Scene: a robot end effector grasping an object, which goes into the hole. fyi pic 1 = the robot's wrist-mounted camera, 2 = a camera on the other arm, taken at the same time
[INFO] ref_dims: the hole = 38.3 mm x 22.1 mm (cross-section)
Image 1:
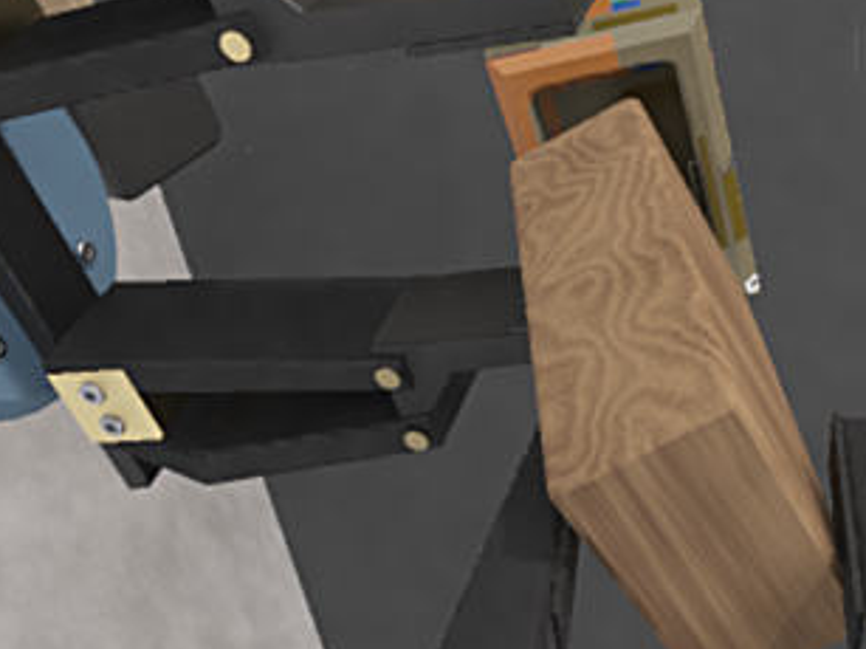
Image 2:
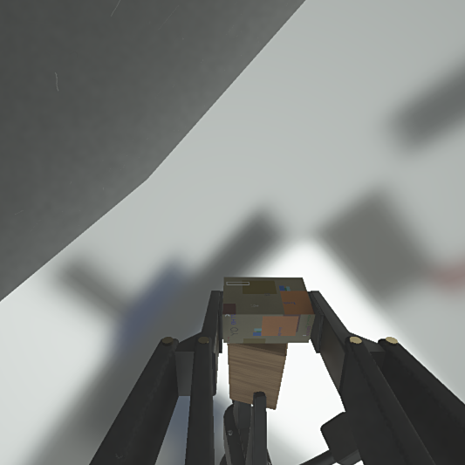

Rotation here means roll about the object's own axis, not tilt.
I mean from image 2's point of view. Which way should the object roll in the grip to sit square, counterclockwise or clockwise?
counterclockwise
